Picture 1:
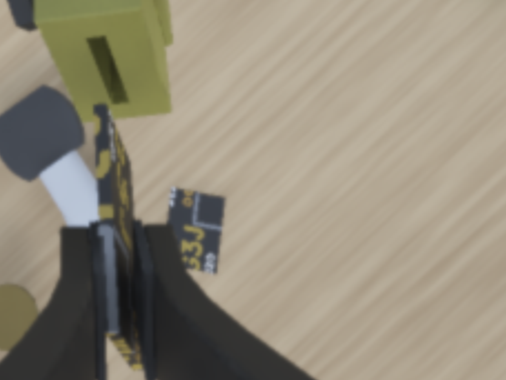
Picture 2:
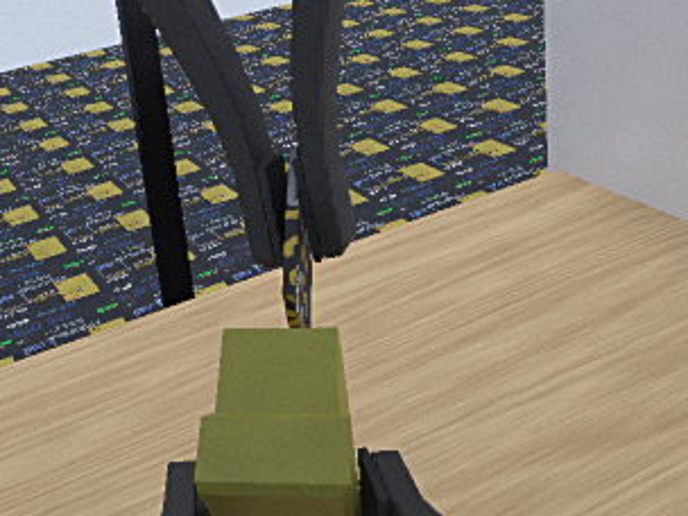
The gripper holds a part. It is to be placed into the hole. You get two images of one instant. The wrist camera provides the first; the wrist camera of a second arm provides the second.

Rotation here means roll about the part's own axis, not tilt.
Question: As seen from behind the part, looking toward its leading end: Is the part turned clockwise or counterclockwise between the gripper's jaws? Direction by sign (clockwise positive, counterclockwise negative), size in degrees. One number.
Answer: -11
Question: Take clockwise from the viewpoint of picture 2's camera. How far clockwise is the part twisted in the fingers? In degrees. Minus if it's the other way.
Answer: 11
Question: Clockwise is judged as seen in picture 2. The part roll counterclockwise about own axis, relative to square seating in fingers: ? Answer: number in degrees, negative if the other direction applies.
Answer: -11
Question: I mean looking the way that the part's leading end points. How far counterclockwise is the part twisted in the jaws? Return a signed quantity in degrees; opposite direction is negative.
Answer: 11
